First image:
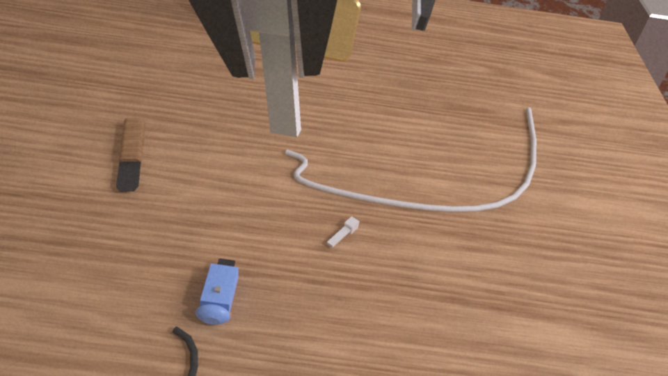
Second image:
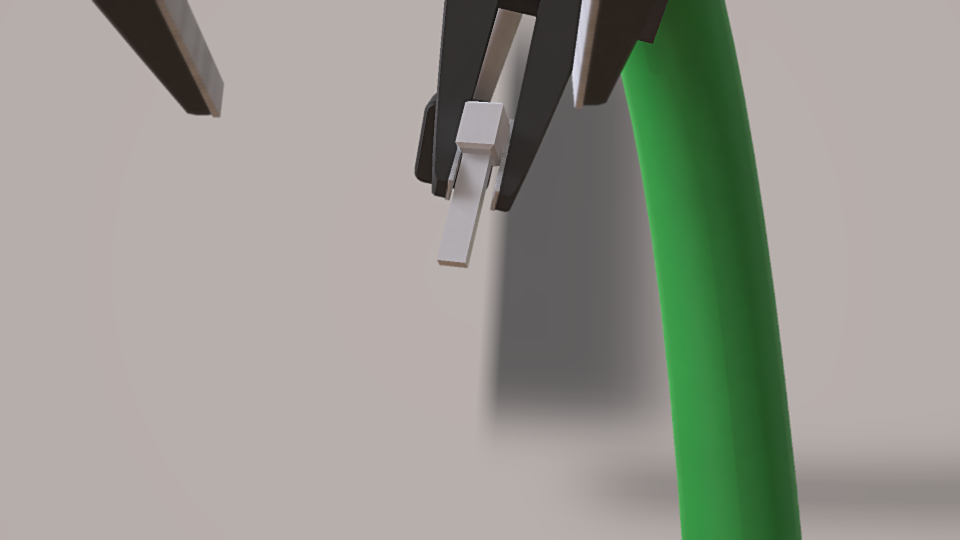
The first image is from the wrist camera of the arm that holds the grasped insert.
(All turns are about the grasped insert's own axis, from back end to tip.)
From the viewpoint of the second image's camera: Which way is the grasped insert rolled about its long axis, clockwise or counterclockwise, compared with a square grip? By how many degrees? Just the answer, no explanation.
Counterclockwise, 17.7°

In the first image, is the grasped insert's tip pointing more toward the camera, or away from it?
Away

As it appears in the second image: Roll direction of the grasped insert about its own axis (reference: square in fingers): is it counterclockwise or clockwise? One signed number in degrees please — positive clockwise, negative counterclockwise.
-17.7

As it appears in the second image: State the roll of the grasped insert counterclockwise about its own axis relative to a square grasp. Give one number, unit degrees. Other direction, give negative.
+17.7

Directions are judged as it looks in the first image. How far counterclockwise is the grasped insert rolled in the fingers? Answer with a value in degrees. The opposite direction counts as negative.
-17.7
